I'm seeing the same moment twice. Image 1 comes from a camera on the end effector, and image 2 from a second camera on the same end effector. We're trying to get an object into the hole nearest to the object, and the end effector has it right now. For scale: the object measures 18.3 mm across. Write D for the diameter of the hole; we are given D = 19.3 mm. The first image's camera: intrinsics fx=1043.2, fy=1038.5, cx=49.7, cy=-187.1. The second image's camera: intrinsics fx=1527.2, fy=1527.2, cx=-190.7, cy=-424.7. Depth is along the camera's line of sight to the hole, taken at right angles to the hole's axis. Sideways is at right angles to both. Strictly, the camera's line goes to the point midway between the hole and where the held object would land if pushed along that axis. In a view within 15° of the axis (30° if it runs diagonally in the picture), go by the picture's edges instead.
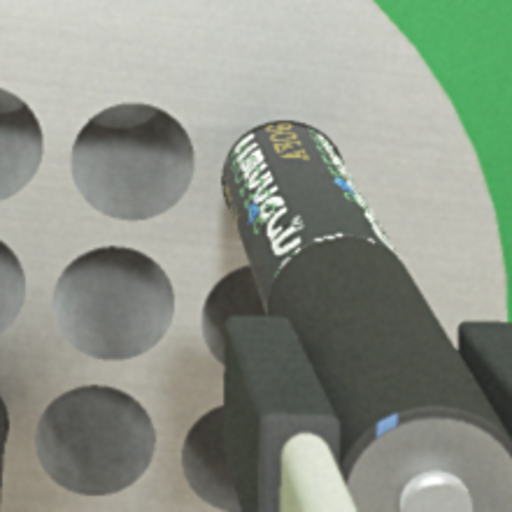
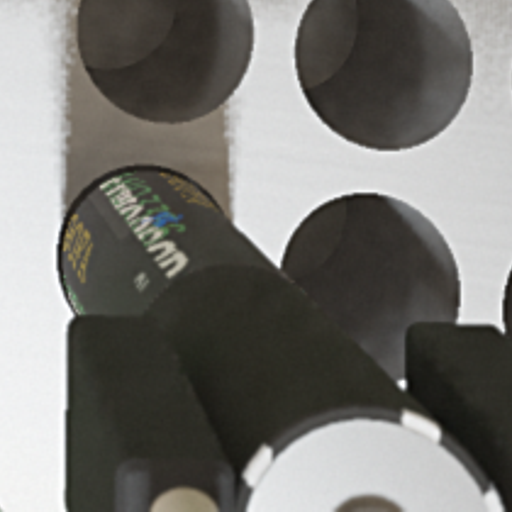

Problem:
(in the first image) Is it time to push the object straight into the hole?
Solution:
Yes. It's lined up and straight, so push it straight in.
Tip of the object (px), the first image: [282, 179]
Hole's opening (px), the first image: [283, 179]
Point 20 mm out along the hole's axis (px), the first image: [315, 247]
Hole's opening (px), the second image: [146, 259]
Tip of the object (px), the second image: [148, 261]
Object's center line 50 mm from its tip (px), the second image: [297, 460]
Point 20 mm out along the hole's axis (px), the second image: [193, 322]
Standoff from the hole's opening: 0.2 mm
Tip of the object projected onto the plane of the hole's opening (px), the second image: [147, 260]
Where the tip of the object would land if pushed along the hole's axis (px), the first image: [282, 178]
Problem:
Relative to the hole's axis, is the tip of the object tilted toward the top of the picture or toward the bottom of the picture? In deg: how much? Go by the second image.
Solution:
0.0 degrees
